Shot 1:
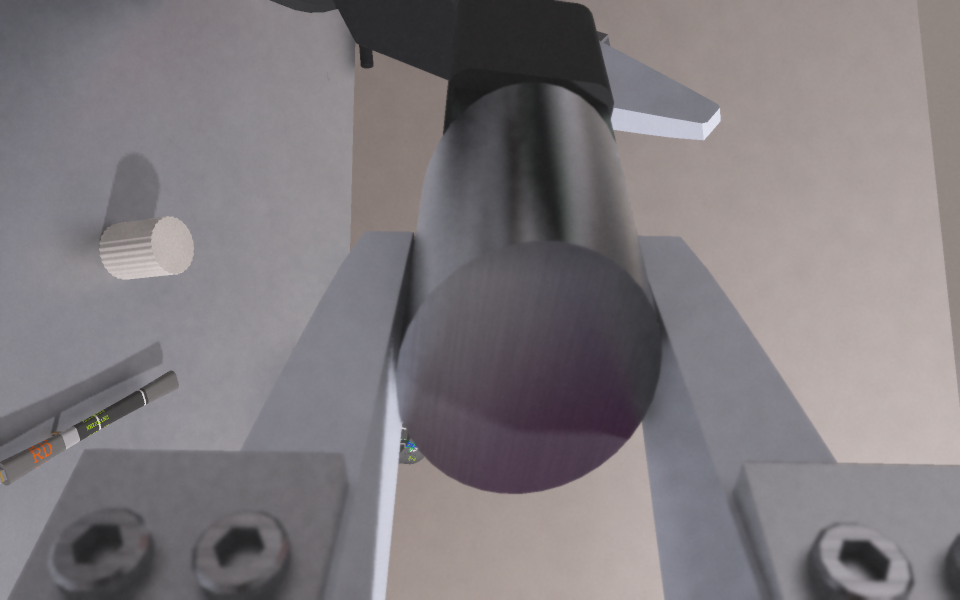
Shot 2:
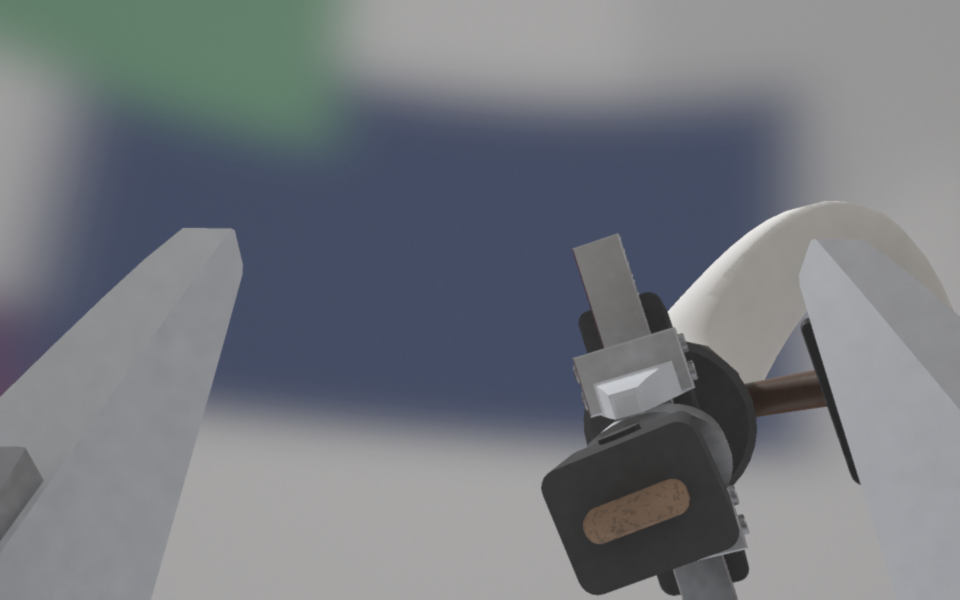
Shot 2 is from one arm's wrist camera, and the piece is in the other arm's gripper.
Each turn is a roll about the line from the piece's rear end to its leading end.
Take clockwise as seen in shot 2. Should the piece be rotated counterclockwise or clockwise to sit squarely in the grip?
clockwise
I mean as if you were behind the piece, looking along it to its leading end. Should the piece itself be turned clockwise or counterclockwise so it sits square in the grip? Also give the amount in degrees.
6 deg counterclockwise
